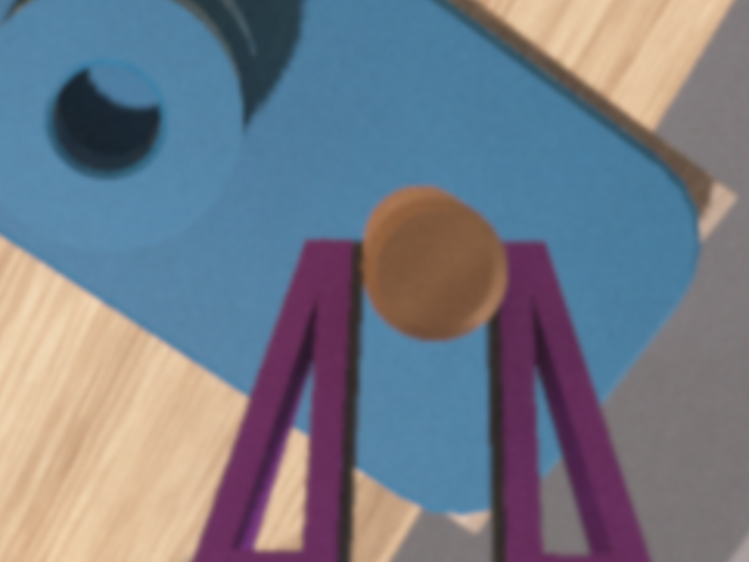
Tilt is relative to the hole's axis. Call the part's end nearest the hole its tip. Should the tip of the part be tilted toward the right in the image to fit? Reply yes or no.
no
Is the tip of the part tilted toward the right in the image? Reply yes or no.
yes
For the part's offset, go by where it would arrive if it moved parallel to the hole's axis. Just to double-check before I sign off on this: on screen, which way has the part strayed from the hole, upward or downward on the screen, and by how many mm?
Downward, 4.1 mm
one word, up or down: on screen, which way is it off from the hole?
down
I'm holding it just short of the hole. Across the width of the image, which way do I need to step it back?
To the left.
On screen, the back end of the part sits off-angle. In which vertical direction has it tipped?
Up
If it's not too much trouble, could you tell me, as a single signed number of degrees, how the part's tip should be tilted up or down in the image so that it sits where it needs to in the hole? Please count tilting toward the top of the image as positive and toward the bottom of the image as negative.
+11°
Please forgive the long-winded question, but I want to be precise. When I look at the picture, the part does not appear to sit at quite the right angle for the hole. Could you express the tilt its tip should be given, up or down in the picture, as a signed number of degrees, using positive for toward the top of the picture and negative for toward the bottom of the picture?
+11°
